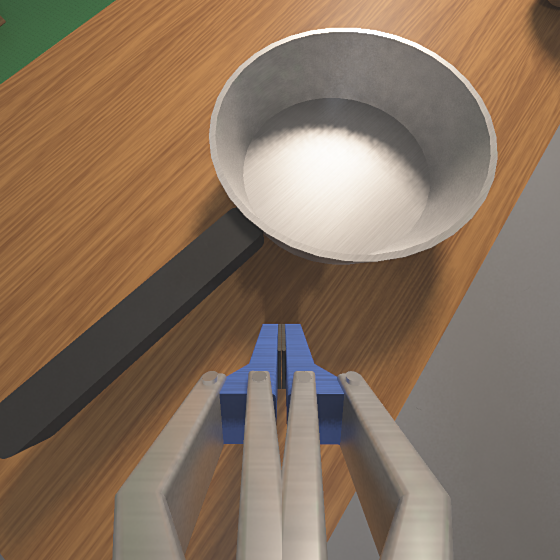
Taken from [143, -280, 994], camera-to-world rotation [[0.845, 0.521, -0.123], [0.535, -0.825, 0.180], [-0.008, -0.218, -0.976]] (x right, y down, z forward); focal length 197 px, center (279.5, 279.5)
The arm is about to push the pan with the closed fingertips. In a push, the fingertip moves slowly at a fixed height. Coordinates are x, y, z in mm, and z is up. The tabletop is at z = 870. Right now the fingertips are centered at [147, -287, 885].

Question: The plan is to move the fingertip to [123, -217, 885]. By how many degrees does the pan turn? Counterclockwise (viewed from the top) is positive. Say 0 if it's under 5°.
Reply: 0
